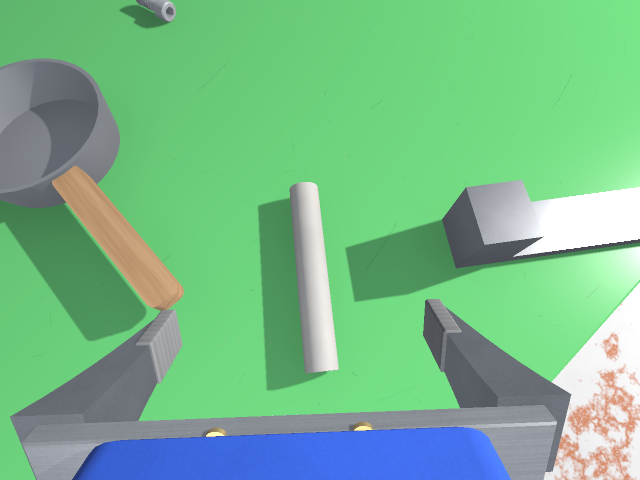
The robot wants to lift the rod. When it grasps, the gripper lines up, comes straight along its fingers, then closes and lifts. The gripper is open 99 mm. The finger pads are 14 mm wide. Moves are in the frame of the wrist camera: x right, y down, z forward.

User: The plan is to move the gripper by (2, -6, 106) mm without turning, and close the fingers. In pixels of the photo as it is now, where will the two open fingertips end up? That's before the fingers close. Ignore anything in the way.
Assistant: (242, 282) and (383, 276)

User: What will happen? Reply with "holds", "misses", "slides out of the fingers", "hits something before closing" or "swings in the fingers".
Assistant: holds
